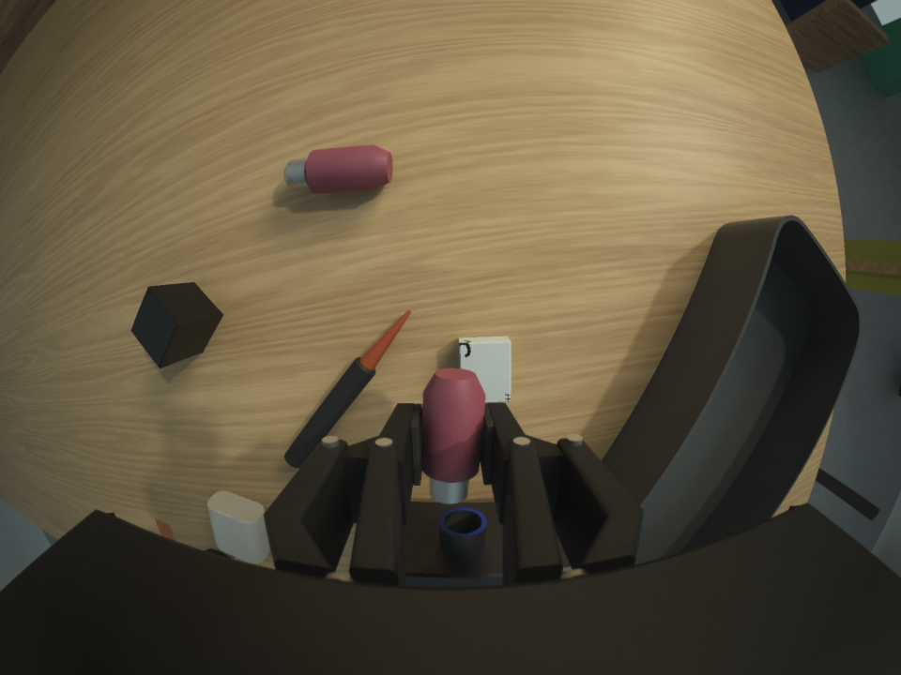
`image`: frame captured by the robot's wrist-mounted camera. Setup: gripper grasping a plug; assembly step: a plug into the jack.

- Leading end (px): (448, 496)
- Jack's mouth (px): (463, 521)
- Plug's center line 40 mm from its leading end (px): (453, 401)
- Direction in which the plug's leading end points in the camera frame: [-0.05, 0.98, 0.18]
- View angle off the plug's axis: 54°
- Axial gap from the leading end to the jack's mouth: 14 mm
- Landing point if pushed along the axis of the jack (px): (448, 524)
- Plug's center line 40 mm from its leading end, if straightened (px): (447, 401)
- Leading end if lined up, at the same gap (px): (463, 494)
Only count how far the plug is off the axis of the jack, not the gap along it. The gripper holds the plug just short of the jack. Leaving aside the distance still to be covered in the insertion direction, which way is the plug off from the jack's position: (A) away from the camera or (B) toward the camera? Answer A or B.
B
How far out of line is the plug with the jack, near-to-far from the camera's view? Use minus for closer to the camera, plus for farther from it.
-2 mm
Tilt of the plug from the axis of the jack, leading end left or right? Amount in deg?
Left, 3°
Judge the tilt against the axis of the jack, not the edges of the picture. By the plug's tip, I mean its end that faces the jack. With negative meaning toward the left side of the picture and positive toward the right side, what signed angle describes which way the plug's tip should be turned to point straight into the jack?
+3°
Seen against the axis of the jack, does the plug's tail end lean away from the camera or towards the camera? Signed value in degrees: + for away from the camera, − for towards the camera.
0
